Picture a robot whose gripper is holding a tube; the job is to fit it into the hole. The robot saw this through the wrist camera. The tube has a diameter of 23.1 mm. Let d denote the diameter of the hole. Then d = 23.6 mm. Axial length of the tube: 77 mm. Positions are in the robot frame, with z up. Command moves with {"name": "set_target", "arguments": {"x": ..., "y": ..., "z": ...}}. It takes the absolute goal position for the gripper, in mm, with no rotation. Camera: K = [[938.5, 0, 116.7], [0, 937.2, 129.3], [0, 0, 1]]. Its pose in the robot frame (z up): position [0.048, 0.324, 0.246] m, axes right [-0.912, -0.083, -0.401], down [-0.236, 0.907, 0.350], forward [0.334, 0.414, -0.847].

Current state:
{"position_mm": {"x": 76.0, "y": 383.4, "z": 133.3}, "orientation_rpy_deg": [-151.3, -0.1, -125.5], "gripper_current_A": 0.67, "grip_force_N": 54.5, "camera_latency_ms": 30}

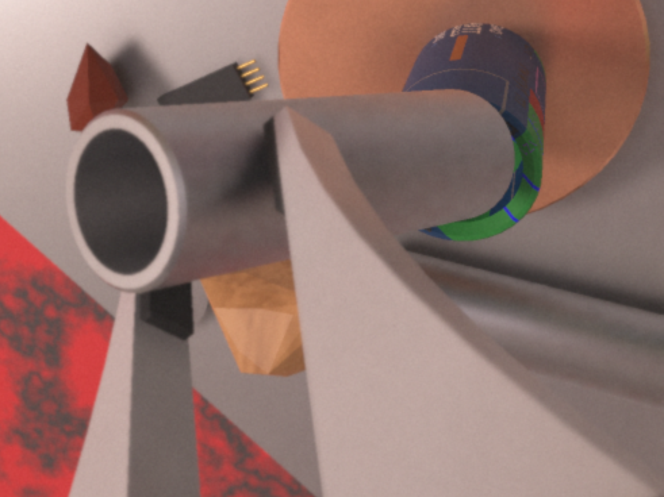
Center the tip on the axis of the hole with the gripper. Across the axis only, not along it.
{"name": "set_target", "arguments": {"x": 74.7, "y": 391.2, "z": 133.3}}
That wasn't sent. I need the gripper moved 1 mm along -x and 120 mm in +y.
{"name": "set_target", "arguments": {"x": 75.0, "y": 503.4, "z": 133.3}}
